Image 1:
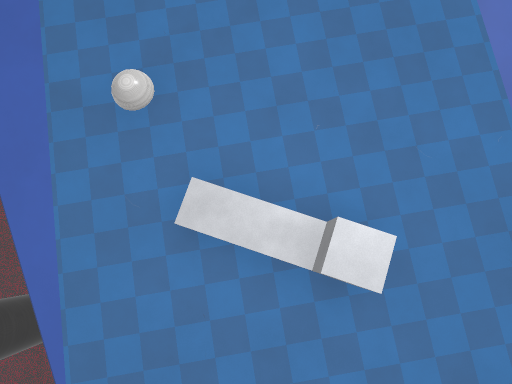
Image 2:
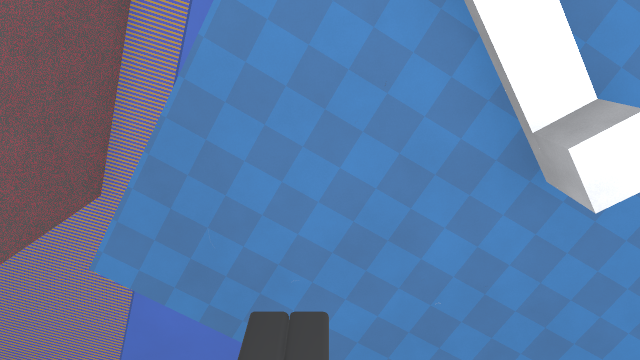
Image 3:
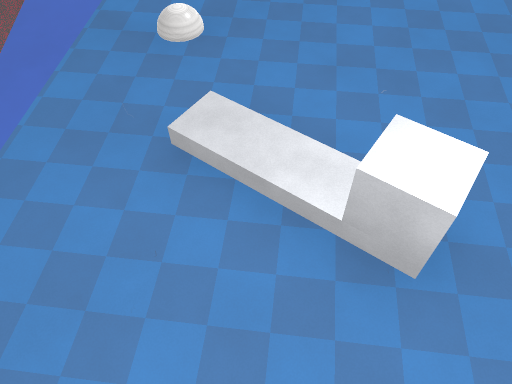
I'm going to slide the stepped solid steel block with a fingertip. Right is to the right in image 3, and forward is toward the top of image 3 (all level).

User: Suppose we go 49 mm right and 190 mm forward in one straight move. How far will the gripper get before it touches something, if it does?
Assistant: All the way
